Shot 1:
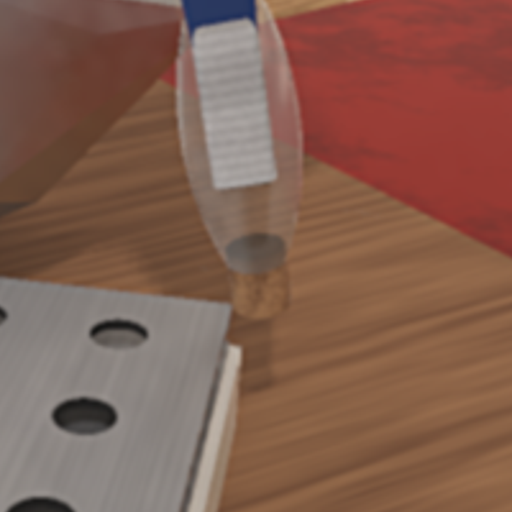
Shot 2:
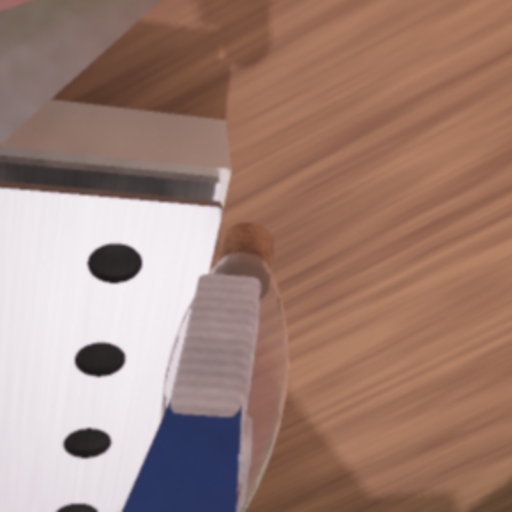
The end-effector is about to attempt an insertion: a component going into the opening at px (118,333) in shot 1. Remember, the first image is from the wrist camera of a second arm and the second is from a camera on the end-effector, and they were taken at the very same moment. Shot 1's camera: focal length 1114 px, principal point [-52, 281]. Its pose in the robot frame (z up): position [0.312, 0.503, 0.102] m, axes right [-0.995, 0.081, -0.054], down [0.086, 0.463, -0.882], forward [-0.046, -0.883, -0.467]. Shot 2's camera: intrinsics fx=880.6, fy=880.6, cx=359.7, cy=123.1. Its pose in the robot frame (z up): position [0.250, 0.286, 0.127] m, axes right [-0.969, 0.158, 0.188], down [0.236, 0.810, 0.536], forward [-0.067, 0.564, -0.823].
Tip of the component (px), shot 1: [262, 305]
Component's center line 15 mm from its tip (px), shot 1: [249, 207]
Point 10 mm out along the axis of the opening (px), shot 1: [120, 270]
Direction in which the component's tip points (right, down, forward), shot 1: [0.23, 0.87, 0.42]
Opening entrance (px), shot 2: [115, 263]
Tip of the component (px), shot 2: [248, 241]
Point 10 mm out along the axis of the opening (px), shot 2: [112, 311]
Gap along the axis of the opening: 2.6 mm
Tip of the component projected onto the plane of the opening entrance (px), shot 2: [246, 230]
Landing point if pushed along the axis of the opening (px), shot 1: [261, 321]
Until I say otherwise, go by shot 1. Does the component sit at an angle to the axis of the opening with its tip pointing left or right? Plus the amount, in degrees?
Right, 11 degrees
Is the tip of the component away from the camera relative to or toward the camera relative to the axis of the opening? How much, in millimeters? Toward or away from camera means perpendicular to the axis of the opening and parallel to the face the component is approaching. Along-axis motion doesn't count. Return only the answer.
Away, 5.9 mm
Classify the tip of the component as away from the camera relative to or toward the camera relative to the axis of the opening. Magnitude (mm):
Away, 5.9 mm
